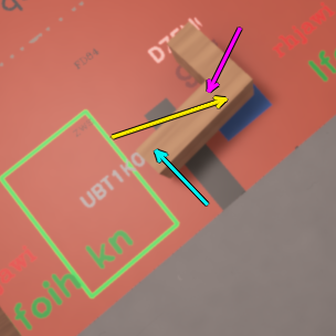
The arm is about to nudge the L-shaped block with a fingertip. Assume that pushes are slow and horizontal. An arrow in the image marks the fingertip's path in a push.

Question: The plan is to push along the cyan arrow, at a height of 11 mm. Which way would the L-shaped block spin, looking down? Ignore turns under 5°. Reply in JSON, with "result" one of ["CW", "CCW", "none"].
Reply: {"result": "CW"}
